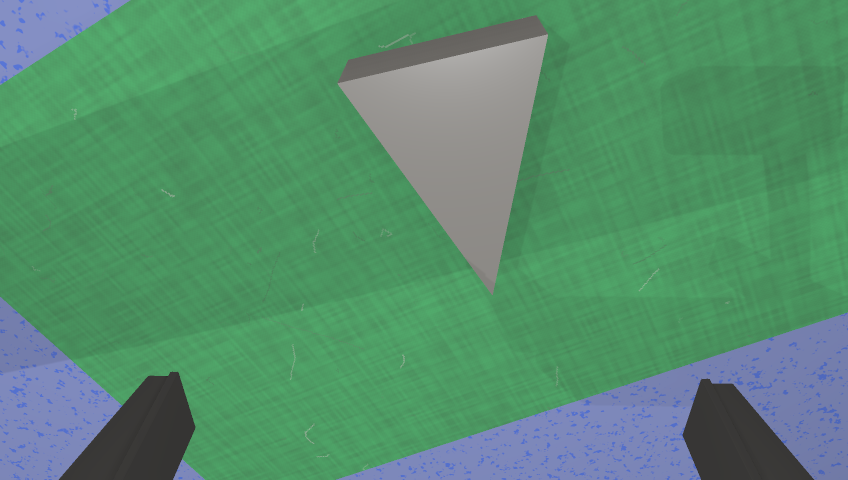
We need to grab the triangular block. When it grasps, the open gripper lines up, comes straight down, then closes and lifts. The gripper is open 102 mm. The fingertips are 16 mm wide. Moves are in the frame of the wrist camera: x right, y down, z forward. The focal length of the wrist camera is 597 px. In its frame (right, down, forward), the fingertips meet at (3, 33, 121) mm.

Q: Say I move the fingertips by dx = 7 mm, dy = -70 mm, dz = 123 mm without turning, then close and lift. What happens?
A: It's held firmly, and lifts cleanly.

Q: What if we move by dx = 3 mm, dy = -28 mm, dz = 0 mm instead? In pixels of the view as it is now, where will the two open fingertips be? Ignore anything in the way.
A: (202, 262) and (705, 267)

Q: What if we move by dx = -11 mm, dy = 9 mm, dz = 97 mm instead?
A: (262, 354) and (541, 357)

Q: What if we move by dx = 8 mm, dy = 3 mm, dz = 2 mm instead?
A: (231, 410) and (726, 417)

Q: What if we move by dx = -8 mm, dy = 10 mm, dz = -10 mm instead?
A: (124, 465) and (671, 475)

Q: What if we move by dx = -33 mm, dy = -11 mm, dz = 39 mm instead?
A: (122, 321) and (501, 325)

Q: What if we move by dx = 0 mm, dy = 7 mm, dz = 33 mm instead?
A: (237, 394) and (633, 399)
